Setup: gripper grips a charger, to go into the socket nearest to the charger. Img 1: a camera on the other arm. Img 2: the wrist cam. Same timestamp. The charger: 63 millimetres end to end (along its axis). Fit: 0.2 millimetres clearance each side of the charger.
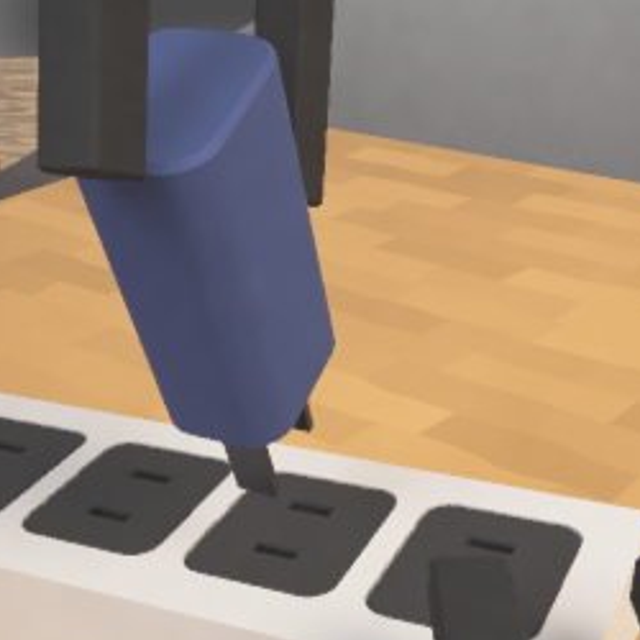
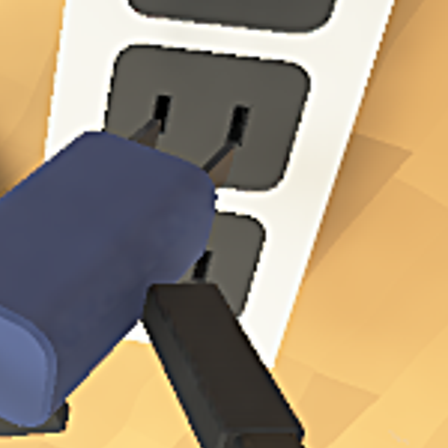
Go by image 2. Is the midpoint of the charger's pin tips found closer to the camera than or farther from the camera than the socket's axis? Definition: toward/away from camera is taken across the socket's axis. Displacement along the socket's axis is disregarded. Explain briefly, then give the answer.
Image 2: tip at (190, 147), socket at (199, 119)
Image 1: tip at (276, 457), socket at (292, 528)
Let g be the gap along the axis, d the offset away from image 2's camera, and s the offset to the right in image 2
s ≈ -0.7 mm
In image 2 it looks 4.5 mm out along the axis: 0.45 g + 0.89 d = 4.5
In image 1 it looks 10.8 mm out along the axis: 0.84 g - 0.22 d + 0.5 s = 10.8
Solving: g = 12.9 mm, d = -1.5 mm
=> closer
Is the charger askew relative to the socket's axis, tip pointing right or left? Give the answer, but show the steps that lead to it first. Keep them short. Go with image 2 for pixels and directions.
Tip at (190, 147)
50 mm back along its center line: (23, 301)
If it were straight, that would be at (163, 332)
The difference has a component of 145.1 px left
At about 7.83 px/mm, that's 145.1 / 7.83 = 18.5 mm
Its rear end leans asin(18.5 / 50) = 22° that way, so its tip points right
=> right
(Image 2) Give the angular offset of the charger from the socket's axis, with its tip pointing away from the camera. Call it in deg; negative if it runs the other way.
-1
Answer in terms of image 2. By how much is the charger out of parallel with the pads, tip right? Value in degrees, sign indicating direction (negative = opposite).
43
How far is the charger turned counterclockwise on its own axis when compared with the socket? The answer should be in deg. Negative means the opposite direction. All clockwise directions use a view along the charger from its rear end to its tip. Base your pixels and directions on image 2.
0
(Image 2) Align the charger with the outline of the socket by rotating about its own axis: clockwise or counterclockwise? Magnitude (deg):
0°
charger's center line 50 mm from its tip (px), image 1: (197, 188)
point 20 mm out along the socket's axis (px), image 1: (284, 414)
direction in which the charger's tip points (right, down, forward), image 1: [0.16, 0.57, 0.80]
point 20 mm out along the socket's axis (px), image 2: (191, 176)
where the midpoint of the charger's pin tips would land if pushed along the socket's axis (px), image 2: (195, 112)
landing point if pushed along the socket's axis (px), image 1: (282, 529)
